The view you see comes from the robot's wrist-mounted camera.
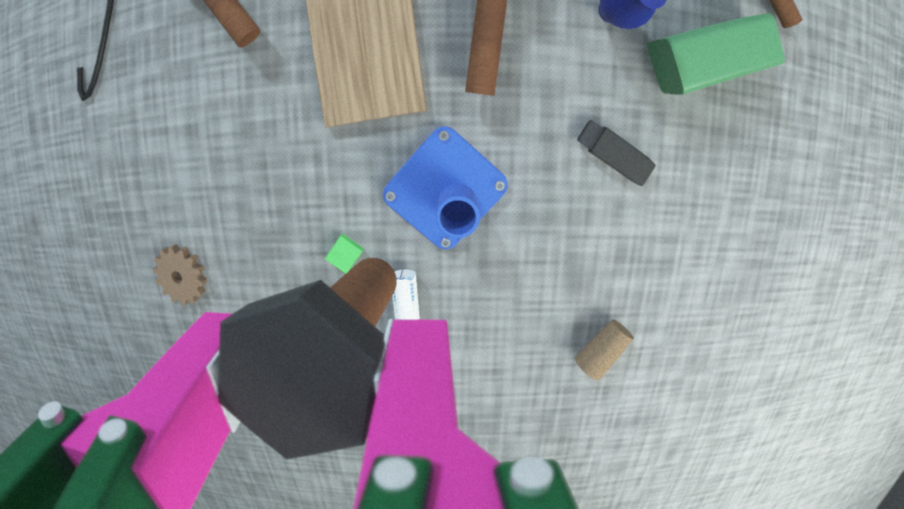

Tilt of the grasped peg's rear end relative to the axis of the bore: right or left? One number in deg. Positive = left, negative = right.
2.5

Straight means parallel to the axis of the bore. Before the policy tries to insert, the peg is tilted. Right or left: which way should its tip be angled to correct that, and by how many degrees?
Left, 2.5 degrees

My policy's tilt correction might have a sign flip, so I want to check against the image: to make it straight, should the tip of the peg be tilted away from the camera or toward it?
The tip should be tilted toward the camera.
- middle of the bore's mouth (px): [457, 217]
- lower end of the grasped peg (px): [373, 280]
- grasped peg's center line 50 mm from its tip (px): [330, 335]
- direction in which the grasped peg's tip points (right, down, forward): [0.00, -0.16, 0.99]
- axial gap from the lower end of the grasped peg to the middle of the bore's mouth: 80 mm
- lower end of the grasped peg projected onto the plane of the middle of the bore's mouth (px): [402, 211]
